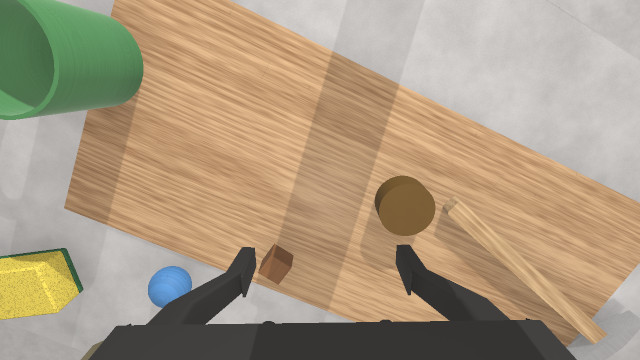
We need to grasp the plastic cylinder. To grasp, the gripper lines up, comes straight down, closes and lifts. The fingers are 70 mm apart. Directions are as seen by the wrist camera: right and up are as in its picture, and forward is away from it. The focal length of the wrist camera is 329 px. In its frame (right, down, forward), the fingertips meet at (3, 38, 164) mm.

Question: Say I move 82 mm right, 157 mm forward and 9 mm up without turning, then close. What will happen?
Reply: It's held firmly, and lifts cleanly.

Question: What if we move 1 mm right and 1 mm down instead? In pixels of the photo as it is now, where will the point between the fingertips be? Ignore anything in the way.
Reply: (328, 257)

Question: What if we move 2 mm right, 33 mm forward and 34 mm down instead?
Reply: (327, 298)
